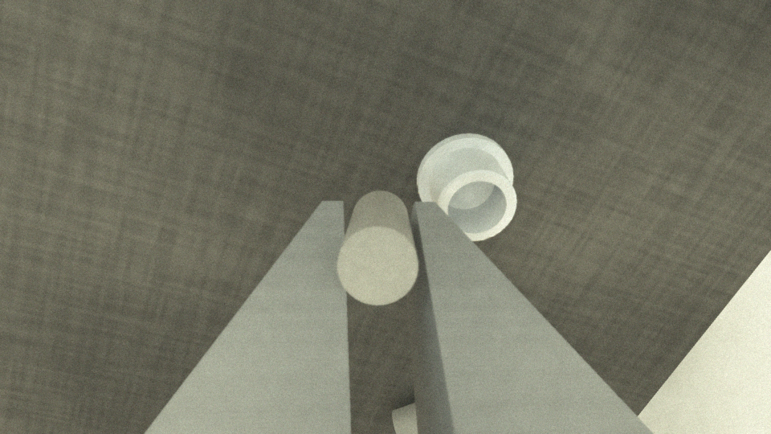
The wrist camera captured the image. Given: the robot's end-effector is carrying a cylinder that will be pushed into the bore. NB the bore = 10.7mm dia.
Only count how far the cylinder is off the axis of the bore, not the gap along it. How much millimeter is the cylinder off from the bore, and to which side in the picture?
16.5 mm to the left
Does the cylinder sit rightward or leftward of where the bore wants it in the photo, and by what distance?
Leftward, 16.5 mm
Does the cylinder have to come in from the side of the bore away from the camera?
No
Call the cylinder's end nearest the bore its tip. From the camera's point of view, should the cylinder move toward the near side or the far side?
Toward the far side.
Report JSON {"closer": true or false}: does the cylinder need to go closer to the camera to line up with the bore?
{"closer": false}
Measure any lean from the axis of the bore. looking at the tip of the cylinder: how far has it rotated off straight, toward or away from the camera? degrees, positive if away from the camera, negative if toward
+21°
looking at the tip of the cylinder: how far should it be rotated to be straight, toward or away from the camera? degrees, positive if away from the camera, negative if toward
-21°
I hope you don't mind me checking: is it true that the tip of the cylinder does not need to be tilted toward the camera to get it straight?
No
